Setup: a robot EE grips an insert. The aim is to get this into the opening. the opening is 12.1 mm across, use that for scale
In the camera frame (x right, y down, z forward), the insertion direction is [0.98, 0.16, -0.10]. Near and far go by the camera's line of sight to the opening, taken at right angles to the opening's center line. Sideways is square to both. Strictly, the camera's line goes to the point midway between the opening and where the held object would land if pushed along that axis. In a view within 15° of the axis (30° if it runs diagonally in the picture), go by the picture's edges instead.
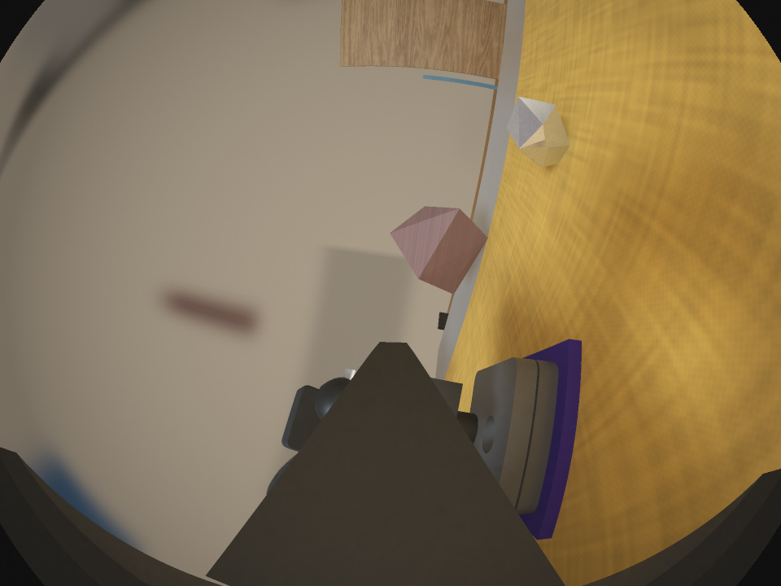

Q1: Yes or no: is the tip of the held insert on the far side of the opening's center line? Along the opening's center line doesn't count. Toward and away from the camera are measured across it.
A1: no
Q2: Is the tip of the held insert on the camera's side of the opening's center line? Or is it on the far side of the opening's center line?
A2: camera's side
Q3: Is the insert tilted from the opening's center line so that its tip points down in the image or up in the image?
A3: down
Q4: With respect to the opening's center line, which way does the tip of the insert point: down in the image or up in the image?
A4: down
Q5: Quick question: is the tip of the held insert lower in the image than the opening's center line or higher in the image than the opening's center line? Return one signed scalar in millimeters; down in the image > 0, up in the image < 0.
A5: -0.5
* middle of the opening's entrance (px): [488, 434]
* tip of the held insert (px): [471, 431]
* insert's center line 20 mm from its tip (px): [404, 419]
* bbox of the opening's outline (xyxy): [482, 415, 495, 453]
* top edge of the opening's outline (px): [491, 415]
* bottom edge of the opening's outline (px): [485, 453]
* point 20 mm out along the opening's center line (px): [425, 427]
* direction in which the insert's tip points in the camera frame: [0.97, 0.21, -0.09]
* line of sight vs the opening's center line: 72 degrees
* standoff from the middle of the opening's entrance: 6.8 mm
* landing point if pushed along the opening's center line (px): [493, 433]
